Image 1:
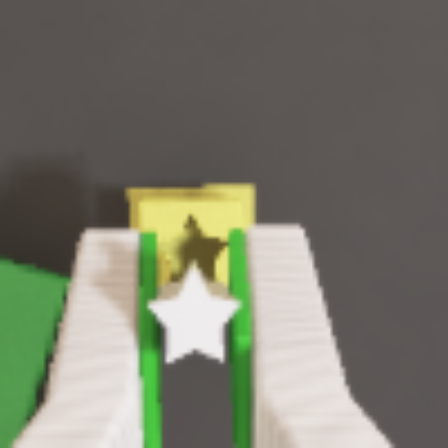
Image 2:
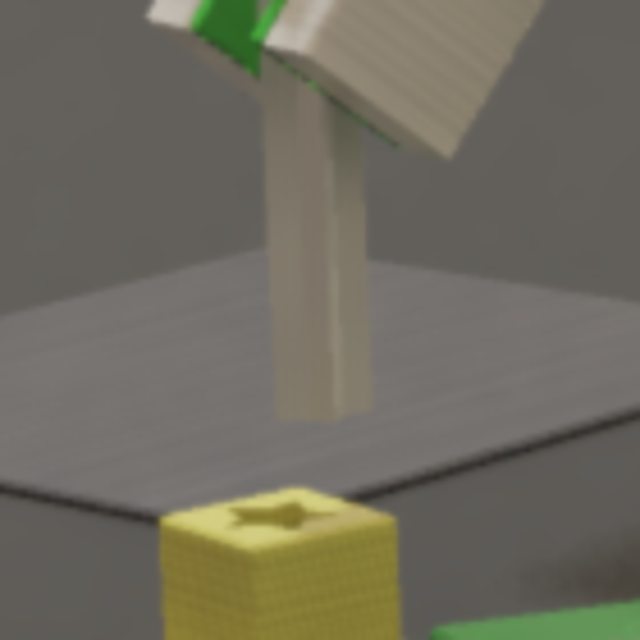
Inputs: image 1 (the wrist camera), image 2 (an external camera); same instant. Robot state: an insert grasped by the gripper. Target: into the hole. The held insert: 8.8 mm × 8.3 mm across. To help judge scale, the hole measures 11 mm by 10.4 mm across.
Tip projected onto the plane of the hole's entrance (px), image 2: (323, 505)
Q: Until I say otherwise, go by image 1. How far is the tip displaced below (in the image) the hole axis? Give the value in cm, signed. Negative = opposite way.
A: +0.50
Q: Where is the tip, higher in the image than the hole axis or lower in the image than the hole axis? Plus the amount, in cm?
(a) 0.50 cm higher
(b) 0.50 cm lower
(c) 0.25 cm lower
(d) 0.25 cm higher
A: b
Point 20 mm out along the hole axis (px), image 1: (192, 257)
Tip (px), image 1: (194, 296)
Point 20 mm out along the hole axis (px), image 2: (266, 290)
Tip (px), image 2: (319, 412)
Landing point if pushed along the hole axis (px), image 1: (193, 293)
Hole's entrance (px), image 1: (192, 255)
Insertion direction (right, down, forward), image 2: [0.06, 0.97, 0.26]
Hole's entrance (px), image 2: (276, 516)
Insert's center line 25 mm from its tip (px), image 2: (307, 128)
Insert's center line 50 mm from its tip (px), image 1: (194, 318)
